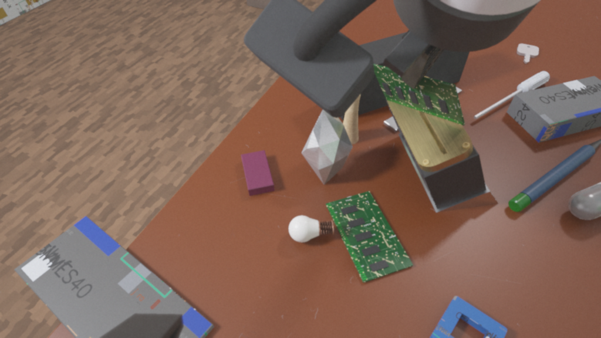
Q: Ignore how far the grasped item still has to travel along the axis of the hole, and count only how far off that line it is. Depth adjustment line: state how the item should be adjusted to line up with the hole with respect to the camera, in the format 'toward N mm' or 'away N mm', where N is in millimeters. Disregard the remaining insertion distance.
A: toward 8.6 mm
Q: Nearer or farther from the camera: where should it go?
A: nearer
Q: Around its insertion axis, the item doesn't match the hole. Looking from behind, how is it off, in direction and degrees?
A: Counter-clockwise by 33°
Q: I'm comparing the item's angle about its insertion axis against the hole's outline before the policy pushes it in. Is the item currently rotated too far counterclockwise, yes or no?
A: Yes.
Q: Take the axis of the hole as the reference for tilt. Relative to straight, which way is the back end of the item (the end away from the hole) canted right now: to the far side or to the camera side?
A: Far side
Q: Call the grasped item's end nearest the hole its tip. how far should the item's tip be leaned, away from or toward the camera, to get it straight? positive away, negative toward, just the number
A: +2°
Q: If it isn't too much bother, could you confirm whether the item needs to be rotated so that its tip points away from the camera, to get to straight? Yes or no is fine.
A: Yes
